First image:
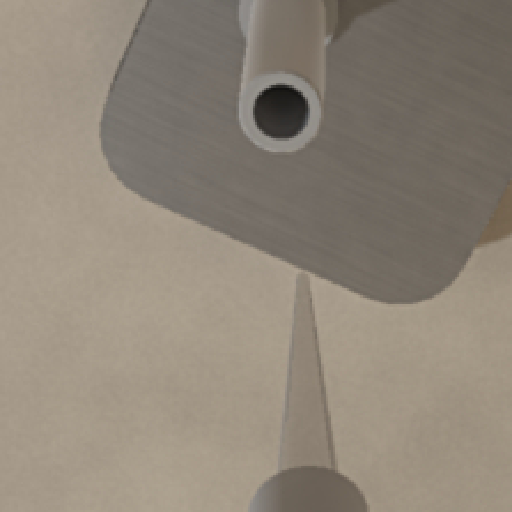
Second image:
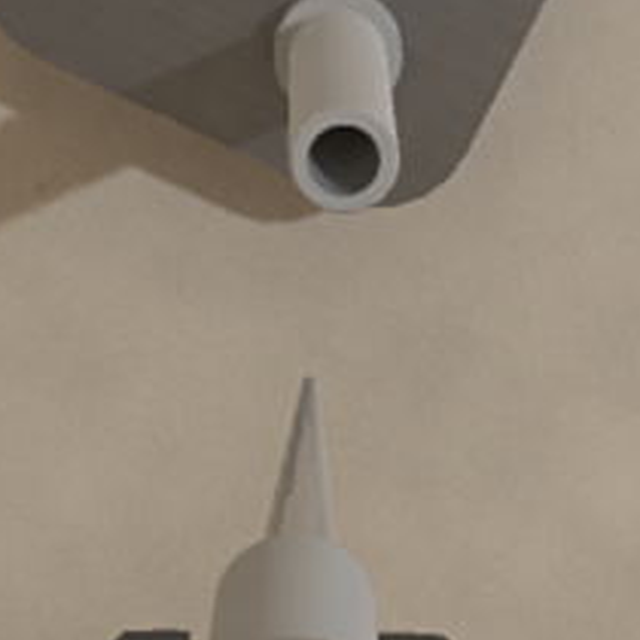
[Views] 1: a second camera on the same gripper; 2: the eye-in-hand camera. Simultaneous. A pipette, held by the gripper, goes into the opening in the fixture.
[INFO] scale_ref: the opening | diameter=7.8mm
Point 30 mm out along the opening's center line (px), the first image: (276, 184)
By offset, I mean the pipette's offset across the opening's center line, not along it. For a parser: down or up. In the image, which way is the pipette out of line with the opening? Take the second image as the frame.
down
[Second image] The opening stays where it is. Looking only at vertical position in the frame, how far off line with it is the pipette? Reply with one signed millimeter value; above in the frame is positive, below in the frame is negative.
-2.2 mm
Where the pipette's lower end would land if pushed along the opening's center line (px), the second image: (307, 180)
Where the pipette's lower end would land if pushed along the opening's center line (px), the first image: (308, 96)
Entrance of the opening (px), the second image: (343, 160)
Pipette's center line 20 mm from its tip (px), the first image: (304, 358)
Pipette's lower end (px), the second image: (309, 383)
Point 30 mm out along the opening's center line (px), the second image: (348, 237)
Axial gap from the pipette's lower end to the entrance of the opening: 6.72 cm
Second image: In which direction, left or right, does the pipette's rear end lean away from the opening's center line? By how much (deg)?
1° left
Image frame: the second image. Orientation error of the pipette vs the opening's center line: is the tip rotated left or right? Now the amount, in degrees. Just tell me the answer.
1° right
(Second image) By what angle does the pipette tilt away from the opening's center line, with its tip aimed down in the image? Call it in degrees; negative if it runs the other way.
2
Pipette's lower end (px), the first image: (302, 277)
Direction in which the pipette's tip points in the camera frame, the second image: [-0.01, -0.32, 0.95]
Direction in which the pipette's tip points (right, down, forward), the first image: [-0.05, -0.48, 0.87]
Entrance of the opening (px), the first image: (281, 112)
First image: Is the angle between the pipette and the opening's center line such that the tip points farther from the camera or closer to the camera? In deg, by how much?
2° closer
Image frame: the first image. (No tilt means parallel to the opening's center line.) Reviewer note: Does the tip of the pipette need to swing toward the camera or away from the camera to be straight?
The tip needs to swing 2° away from the camera.
